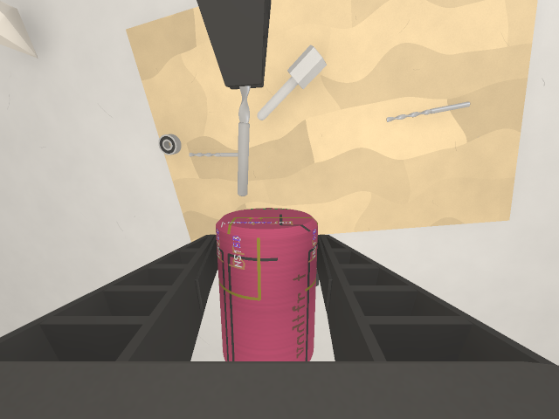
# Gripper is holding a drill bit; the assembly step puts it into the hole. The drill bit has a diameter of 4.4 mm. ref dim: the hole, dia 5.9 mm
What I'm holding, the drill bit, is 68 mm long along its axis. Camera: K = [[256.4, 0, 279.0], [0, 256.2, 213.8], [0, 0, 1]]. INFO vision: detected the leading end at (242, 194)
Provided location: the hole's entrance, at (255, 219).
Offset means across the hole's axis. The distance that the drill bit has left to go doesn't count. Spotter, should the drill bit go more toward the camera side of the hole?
Yes

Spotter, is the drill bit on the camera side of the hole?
No

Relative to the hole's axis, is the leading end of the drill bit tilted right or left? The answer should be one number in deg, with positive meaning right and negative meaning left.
-3

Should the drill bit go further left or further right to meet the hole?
right

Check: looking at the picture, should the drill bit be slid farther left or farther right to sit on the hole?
Farther right

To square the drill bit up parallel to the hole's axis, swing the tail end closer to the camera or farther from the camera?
farther

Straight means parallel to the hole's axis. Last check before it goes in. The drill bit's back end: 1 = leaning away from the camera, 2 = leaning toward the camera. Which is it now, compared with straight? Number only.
2

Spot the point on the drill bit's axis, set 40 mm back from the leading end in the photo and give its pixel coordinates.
(244, 96)

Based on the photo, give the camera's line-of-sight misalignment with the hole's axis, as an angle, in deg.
76°

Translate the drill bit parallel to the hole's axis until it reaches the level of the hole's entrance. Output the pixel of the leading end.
(242, 208)

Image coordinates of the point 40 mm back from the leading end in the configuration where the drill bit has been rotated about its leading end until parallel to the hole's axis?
(239, 98)
